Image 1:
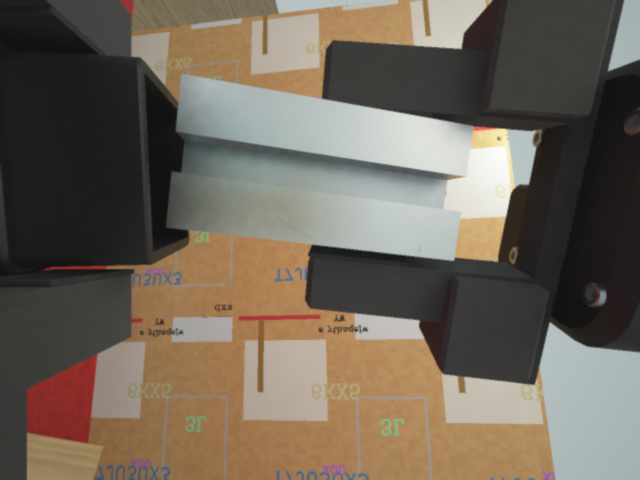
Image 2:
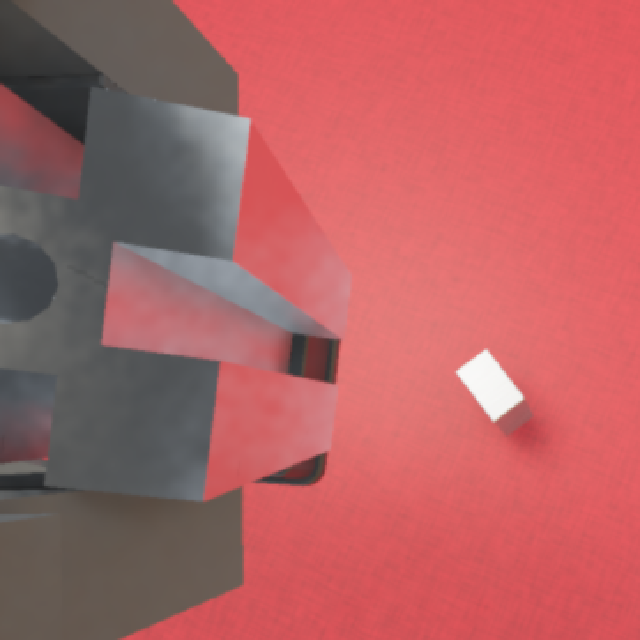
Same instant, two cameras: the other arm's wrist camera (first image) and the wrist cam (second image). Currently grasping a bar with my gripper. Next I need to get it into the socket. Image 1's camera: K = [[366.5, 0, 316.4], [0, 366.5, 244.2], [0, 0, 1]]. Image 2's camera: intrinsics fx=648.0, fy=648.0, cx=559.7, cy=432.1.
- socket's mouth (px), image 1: x=170, y=172
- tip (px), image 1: x=188, y=162
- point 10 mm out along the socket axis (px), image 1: x=218, y=172
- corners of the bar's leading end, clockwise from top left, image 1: x=181, y=73, x=205, y=115, x=193, y=224, x=166, y=227
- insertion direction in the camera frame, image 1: [-0.99, 0.02, -0.14]
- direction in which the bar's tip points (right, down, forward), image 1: [-0.98, -0.11, -0.16]
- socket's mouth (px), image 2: x=193, y=364
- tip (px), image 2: x=248, y=349
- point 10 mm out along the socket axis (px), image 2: x=170, y=351
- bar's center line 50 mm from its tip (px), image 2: x=93, y=303
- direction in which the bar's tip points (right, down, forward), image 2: [-0.19, -0.04, 0.98]
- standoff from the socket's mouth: 2.1 mm
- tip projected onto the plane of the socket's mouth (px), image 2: x=251, y=352
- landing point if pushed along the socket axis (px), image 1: x=179, y=162

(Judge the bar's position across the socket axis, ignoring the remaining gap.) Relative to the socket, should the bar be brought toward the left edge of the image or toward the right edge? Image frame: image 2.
It should be brought toward the left edge.

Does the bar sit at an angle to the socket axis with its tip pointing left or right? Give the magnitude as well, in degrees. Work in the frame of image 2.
right, 1 degree

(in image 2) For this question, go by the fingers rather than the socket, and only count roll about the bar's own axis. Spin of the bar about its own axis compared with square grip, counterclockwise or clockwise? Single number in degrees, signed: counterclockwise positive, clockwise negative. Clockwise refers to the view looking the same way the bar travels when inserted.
-8

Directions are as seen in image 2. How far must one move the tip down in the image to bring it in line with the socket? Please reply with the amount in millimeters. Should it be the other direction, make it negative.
2.4

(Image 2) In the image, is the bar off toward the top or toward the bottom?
Top

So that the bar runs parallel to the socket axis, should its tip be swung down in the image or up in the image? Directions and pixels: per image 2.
down

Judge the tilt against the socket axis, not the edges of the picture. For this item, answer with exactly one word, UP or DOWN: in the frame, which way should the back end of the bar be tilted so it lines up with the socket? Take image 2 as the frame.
UP

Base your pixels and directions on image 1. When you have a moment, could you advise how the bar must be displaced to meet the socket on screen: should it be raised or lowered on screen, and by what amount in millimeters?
Lowered, 2.2 mm

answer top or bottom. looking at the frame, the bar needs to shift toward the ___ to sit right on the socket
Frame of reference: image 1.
bottom

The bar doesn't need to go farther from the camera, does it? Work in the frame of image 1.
No, it doesn't.

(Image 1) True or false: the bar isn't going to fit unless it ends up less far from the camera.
True
